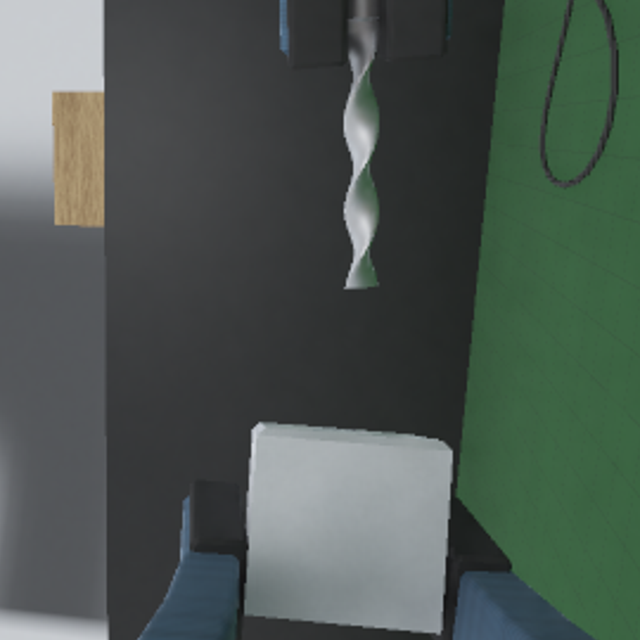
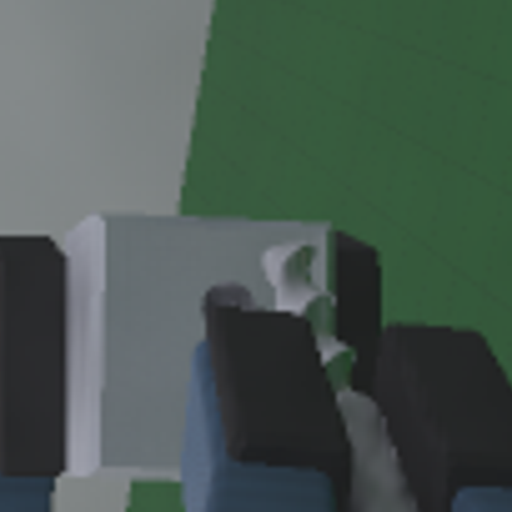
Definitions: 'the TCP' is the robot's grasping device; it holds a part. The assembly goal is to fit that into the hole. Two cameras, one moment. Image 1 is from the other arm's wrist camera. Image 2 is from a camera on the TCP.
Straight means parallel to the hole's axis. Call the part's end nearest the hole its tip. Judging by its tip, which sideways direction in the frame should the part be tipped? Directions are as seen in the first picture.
Left
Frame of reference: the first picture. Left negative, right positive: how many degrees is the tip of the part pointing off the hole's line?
4°
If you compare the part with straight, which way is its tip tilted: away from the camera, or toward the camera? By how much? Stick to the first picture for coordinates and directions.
Away from the camera, 24 degrees
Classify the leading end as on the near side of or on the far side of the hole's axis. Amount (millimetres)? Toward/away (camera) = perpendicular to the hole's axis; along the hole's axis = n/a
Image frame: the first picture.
2.7 mm to the far side
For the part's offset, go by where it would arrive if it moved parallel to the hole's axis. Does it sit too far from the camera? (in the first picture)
Yes.
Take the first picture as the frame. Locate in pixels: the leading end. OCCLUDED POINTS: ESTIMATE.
(361, 285)
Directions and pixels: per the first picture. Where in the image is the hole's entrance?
(349, 430)
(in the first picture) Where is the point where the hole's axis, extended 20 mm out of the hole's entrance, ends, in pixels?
(360, 260)
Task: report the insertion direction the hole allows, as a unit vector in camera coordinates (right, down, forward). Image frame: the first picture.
[-0.08, 1.00, -0.04]
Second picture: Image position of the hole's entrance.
(229, 308)
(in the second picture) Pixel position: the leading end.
(289, 255)
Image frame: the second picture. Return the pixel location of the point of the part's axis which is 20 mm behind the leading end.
(324, 358)
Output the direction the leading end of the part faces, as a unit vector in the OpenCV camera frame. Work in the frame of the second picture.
[0.03, -0.17, 0.98]
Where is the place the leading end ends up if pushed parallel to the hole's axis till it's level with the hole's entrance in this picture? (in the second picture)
(237, 276)
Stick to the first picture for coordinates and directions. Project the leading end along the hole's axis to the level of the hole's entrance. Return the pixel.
(351, 430)
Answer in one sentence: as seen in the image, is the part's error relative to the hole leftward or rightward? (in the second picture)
Its error is rightward.
